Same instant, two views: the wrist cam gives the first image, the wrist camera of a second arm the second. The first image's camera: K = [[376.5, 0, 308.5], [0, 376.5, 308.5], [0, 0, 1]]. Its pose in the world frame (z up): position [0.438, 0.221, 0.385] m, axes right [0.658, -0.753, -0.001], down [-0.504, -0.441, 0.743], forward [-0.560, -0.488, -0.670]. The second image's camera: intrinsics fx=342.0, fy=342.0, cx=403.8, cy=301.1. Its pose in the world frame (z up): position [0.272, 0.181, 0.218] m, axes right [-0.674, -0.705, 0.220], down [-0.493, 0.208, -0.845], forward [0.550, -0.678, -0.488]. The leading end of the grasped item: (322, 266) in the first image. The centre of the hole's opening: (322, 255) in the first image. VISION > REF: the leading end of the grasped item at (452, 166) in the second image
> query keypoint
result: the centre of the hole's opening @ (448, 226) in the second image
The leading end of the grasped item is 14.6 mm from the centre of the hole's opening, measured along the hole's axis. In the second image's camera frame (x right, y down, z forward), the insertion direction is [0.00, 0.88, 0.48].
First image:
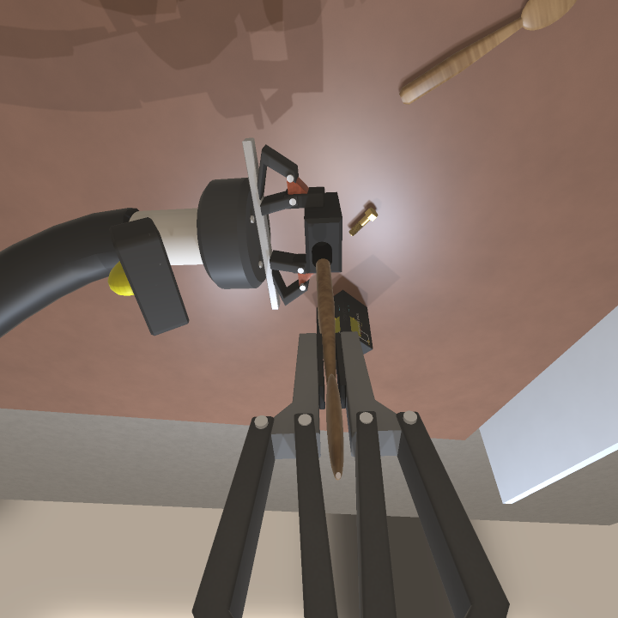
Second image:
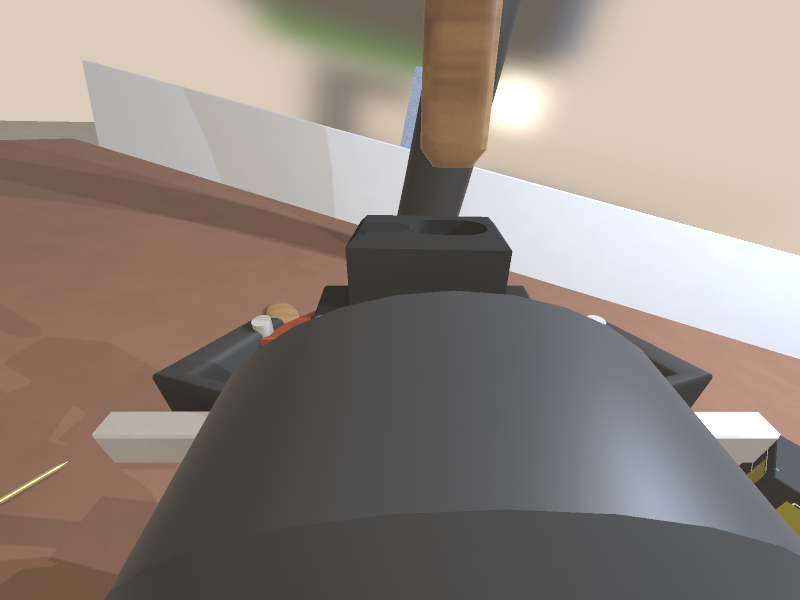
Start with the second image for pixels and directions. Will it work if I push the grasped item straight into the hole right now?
Yes. It's lined up and straight, so slide it straight in.
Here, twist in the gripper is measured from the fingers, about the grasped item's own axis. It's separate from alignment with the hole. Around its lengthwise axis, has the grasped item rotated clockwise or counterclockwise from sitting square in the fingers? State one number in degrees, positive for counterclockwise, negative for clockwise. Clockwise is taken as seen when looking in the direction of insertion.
0.0
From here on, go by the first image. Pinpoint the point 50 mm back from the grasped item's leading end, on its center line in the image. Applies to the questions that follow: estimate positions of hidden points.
(326, 313)
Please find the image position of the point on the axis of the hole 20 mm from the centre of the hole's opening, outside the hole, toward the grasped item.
(323, 270)
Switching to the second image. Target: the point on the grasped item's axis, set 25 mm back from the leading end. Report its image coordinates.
(460, 35)
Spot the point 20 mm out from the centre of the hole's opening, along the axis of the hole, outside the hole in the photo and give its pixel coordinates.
(453, 141)
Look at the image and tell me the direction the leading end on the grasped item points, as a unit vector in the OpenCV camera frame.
[0.00, 0.88, 0.48]
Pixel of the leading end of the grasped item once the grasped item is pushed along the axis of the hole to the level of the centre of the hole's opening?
(448, 226)
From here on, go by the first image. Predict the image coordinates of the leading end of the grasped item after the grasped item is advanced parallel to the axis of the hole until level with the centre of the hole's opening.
(322, 255)
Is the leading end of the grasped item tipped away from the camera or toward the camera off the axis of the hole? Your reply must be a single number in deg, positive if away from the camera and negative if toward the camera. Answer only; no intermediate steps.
0.0
